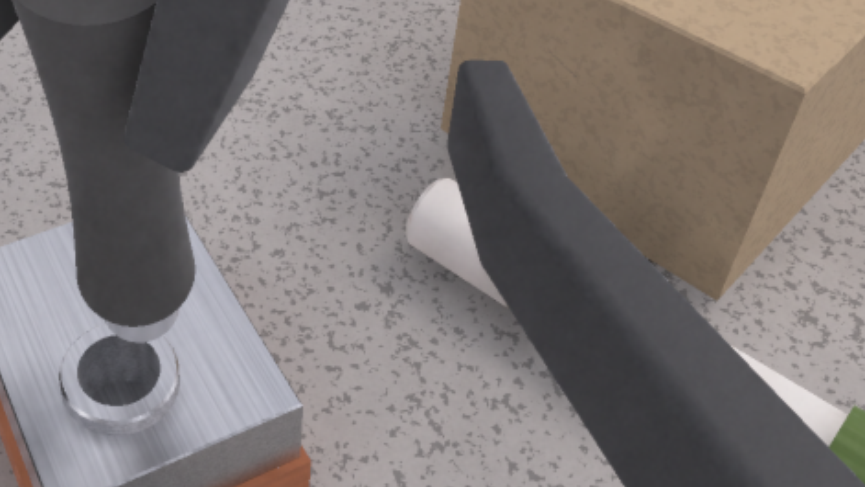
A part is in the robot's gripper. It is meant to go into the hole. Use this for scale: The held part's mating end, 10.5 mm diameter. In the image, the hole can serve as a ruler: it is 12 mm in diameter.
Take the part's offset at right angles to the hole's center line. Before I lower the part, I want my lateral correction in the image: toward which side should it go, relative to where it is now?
The left.
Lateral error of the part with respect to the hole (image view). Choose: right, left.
Right
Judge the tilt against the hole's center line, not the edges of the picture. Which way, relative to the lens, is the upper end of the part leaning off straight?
Toward the lens
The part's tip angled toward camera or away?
away
